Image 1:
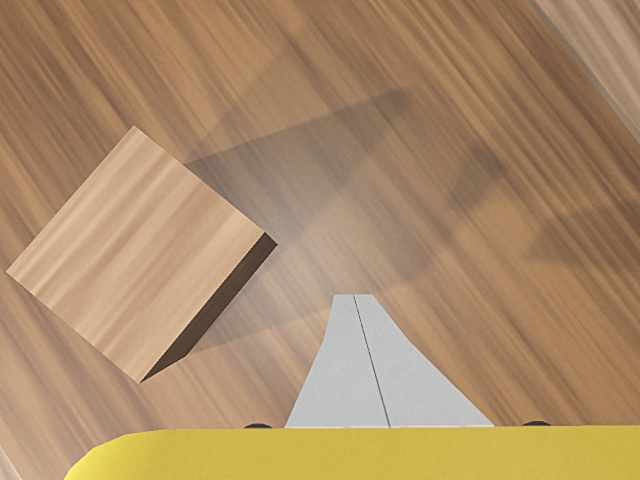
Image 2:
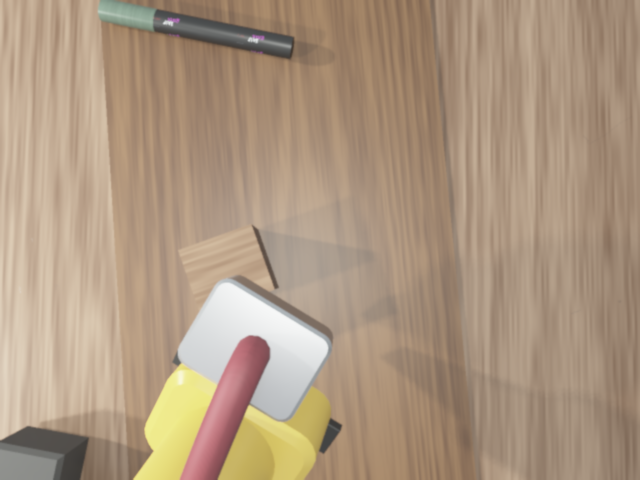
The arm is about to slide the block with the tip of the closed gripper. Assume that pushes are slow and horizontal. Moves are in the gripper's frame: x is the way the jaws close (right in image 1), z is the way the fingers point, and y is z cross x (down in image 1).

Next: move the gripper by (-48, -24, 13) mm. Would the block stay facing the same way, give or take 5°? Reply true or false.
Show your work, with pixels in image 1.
The push goes from (352, 313) to (175, 213).
In image 1, it goes mostly left.
The center of mass is at (163, 255). Projected to the push's height, it's at (144, 252).
The push's line passes above the center of mass.
Pushing left, above the center of mass, turns it counterclockwise.
Answer: false

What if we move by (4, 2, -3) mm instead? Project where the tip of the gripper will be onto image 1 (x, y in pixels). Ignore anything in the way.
(366, 325)

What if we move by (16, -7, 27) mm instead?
(395, 249)
